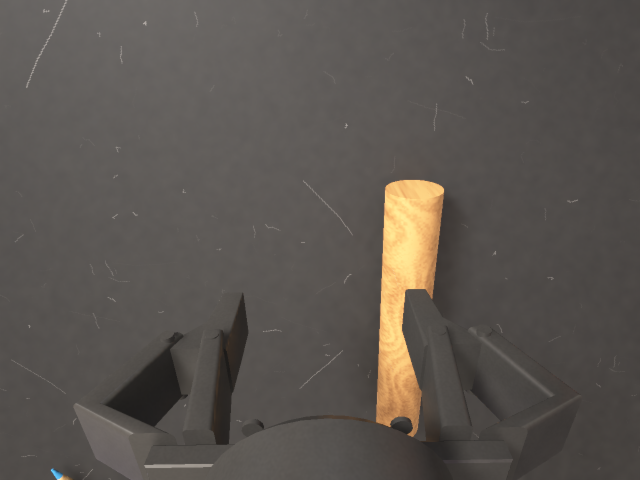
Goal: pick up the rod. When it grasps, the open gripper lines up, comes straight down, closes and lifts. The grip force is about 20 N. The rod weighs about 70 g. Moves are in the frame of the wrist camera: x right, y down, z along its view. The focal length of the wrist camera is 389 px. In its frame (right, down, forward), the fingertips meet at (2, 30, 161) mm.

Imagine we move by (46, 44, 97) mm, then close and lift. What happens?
It's held firmly, and lifts cleanly.

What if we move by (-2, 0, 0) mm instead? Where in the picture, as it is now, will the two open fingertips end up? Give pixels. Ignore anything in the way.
(241, 313) and (398, 310)

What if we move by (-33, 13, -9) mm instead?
(157, 350) and (323, 347)

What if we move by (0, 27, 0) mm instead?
(246, 377) and (403, 374)

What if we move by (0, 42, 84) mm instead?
(271, 355) and (374, 353)

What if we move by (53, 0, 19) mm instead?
(368, 305) and (510, 302)

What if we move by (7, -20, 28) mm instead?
(271, 260) and (405, 258)

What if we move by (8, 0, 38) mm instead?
(275, 299) and (403, 296)
